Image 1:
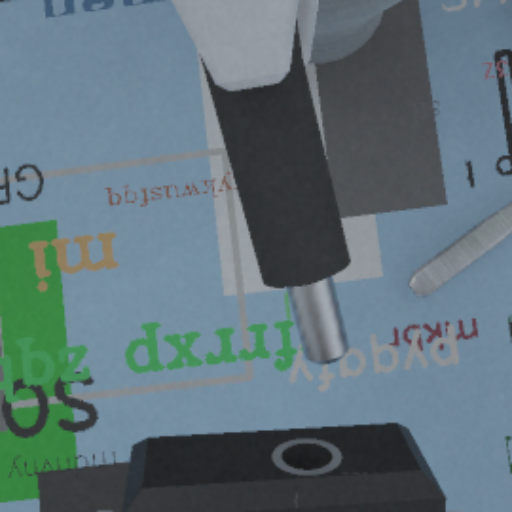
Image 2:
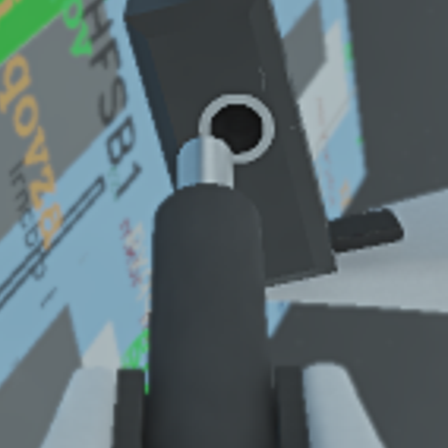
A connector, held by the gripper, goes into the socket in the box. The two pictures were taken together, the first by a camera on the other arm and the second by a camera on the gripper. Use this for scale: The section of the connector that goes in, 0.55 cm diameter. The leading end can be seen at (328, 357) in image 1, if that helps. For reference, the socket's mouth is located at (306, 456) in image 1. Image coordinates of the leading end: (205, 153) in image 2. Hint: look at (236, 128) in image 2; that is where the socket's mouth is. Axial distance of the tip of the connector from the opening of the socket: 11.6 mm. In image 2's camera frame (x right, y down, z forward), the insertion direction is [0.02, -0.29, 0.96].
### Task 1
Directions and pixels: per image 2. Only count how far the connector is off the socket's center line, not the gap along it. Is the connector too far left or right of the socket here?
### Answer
left
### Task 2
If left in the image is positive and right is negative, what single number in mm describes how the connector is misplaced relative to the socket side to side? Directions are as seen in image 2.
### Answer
+3 mm
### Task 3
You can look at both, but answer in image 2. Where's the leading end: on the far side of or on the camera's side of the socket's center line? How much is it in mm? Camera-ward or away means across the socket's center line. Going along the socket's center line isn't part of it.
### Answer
camera's side, 2 mm
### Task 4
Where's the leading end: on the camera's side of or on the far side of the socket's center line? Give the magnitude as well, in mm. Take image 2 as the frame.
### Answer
camera's side, 2 mm
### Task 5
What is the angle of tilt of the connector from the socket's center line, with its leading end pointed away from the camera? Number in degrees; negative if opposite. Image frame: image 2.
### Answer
-14
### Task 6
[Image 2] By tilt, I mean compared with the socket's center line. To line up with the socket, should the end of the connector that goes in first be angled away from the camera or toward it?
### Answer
away
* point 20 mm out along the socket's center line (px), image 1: (307, 298)
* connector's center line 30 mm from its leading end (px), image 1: (263, 104)
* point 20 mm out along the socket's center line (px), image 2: (239, 209)
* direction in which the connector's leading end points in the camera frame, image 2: [0.00, -0.51, 0.86]
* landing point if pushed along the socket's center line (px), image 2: (206, 110)
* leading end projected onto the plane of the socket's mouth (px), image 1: (327, 443)
